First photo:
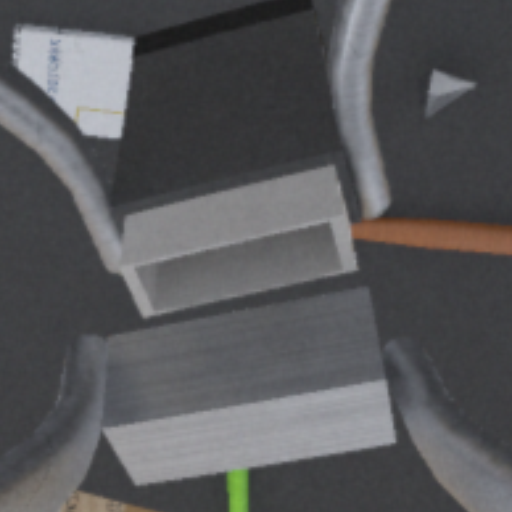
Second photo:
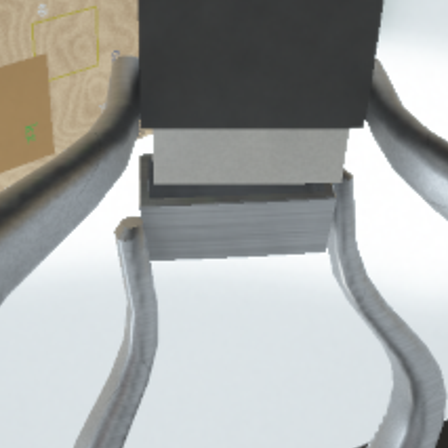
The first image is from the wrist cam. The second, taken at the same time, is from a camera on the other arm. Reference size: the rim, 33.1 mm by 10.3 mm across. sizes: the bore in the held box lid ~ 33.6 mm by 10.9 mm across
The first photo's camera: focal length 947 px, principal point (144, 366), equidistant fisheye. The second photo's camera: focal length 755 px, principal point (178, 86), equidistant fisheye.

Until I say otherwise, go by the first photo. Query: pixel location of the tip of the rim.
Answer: (238, 268)
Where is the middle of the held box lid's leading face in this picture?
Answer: (246, 343)
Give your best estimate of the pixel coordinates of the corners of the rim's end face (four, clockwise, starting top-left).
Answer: (119, 267), (342, 214), (357, 270), (143, 317)
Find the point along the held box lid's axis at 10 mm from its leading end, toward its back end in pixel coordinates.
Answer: (250, 399)
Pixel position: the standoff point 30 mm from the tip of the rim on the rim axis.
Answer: (242, 426)
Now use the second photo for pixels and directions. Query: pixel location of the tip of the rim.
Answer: (246, 165)
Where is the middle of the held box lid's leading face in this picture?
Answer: (235, 175)
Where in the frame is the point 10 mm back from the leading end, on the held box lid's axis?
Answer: (233, 210)
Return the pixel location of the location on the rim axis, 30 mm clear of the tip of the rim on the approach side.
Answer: (237, 281)
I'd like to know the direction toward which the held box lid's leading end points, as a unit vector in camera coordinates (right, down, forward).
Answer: [0.00, -0.79, -0.61]
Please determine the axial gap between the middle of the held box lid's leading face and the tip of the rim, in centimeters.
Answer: 0.8
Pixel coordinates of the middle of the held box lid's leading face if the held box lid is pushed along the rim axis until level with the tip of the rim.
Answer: (237, 142)
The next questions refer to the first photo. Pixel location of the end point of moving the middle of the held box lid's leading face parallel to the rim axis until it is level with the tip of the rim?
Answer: (245, 306)
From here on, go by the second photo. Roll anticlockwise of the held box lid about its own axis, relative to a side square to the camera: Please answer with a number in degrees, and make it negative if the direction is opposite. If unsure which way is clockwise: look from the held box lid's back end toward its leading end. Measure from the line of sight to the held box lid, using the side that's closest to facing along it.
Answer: -9
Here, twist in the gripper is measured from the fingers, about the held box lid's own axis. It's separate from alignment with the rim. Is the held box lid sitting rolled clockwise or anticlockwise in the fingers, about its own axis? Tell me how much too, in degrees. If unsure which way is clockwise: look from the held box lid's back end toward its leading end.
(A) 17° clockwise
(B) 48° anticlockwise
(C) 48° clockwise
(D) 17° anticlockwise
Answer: D
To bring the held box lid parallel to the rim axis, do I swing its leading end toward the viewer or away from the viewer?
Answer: away
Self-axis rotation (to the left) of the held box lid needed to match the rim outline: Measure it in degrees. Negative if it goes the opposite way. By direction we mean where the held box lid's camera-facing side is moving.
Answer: +3
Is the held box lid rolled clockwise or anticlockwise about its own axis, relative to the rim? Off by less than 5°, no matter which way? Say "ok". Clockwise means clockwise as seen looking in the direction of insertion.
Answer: ok
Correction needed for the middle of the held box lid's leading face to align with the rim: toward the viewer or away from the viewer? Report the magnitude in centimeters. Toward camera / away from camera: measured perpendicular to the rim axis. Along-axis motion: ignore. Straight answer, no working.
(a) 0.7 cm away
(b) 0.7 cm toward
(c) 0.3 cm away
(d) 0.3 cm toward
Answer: b
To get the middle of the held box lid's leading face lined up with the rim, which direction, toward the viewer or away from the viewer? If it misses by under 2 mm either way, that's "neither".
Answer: toward
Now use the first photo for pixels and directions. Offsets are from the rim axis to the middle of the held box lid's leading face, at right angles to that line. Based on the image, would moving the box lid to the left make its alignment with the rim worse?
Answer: No
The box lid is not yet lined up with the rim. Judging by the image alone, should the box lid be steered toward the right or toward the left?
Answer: Toward the left
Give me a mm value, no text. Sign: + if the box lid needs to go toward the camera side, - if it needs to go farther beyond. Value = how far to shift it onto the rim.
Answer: 7
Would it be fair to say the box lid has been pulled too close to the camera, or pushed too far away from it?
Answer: pushed
